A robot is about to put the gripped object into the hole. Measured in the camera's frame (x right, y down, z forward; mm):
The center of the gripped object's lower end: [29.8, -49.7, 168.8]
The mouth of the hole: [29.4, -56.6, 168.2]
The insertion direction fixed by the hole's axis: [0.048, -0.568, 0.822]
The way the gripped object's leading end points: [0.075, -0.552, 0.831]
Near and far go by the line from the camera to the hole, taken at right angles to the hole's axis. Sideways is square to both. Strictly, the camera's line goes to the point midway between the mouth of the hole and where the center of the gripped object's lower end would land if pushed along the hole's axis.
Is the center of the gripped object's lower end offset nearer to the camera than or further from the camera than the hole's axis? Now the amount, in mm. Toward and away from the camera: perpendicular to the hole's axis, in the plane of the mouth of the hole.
6 mm further
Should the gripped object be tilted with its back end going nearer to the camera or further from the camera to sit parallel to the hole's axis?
Further
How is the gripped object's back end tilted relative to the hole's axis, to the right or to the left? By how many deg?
1 deg left
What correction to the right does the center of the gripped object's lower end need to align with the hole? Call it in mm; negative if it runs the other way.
2
